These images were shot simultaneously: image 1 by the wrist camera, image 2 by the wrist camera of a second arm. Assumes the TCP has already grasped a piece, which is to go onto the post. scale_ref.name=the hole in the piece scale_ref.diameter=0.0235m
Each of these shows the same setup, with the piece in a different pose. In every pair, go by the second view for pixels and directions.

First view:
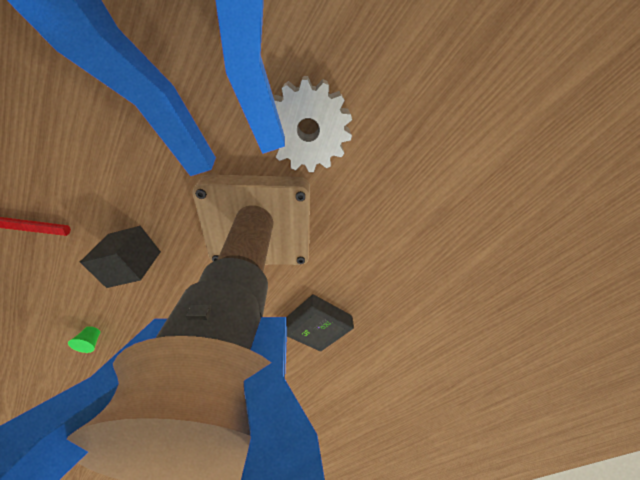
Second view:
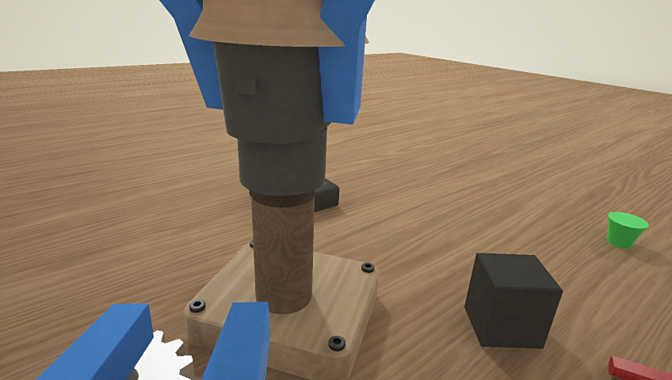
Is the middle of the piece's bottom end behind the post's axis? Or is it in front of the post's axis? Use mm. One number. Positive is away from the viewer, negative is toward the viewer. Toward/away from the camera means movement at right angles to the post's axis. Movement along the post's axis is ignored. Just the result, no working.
0.0

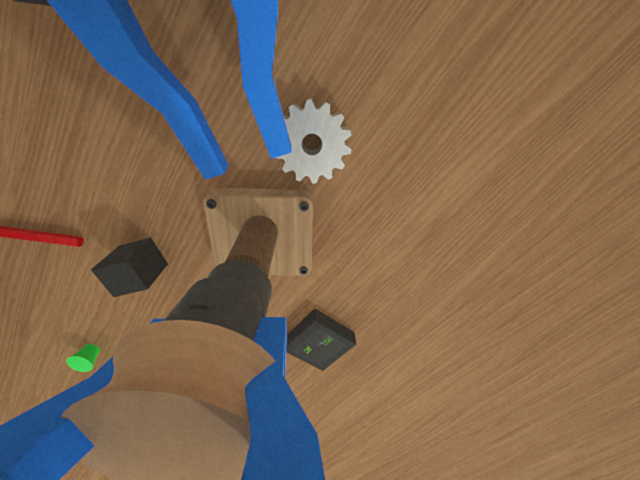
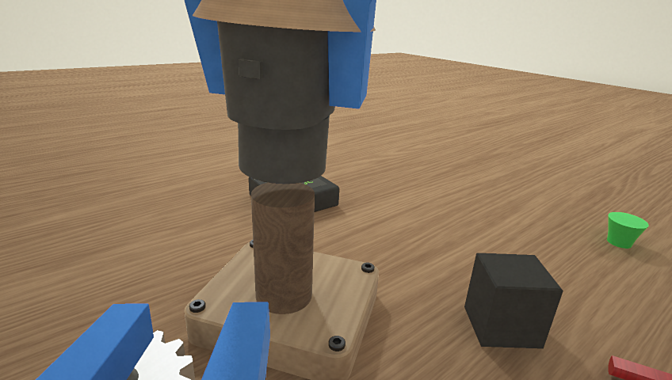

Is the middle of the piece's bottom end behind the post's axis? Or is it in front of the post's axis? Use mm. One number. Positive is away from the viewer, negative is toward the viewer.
-0.1
